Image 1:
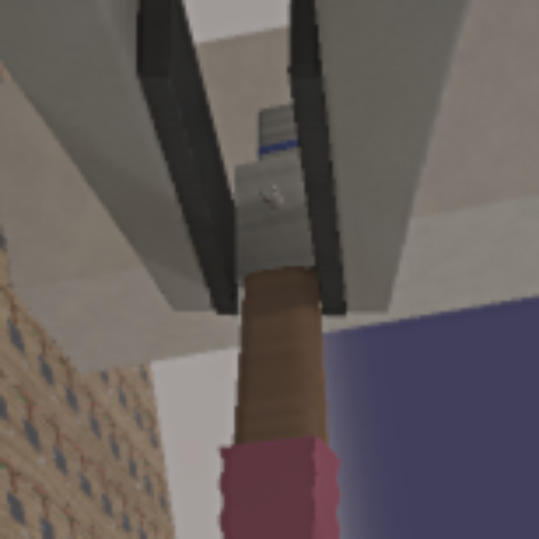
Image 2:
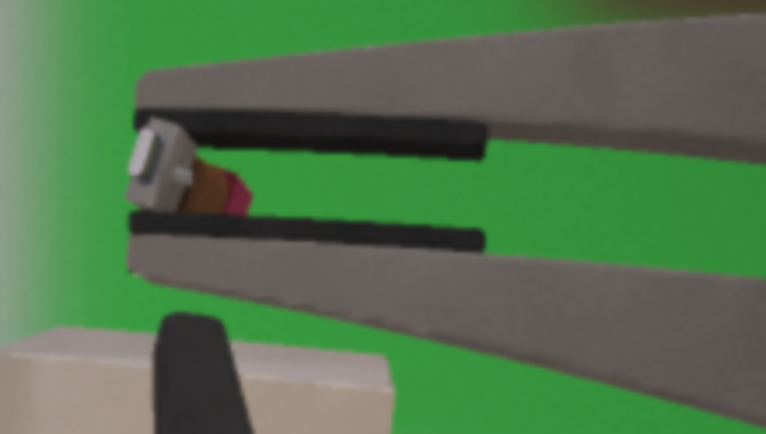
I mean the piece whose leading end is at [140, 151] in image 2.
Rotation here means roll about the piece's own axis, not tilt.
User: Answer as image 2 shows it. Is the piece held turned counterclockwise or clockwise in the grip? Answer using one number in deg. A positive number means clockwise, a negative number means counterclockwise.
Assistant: 16
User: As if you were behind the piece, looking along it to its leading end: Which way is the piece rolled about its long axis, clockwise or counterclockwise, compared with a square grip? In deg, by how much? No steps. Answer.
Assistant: Counterclockwise, 16°
